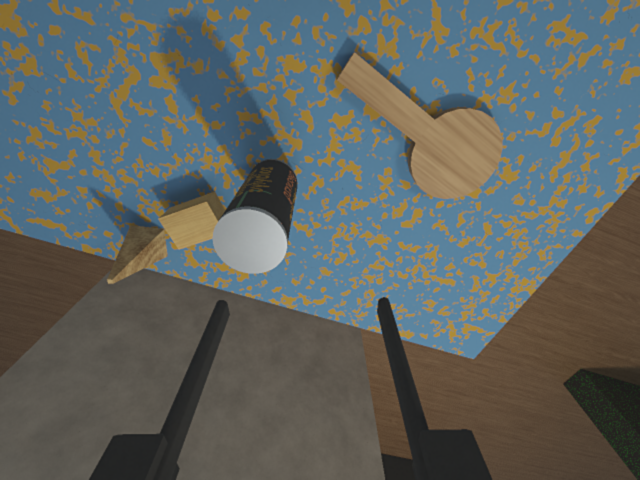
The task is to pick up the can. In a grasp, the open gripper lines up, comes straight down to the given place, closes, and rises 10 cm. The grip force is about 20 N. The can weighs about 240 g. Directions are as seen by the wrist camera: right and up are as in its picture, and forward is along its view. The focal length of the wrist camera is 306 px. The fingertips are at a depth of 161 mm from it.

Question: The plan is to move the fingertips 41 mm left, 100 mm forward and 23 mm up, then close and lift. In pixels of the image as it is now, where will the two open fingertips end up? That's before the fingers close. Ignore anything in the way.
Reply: (216, 255) and (307, 253)

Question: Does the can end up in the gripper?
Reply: No

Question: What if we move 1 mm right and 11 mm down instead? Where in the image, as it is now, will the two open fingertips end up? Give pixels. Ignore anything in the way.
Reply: (230, 328) and (379, 326)

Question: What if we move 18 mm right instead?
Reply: (262, 308) and (411, 306)
